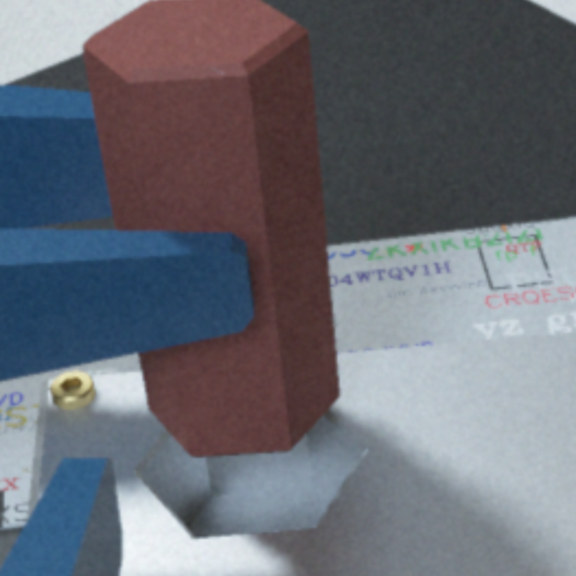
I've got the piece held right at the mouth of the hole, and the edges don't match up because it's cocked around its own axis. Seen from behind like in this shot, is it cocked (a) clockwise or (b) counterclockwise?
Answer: a
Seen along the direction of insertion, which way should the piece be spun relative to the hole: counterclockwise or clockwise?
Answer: It should be spun counterclockwise.
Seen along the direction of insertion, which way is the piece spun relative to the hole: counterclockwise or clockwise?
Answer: It's spun clockwise.
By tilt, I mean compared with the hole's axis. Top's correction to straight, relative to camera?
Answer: 6.4° toward the camera.
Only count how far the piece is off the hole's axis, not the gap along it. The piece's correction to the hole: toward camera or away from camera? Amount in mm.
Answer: Toward camera, 4.4 mm.
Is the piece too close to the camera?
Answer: No.
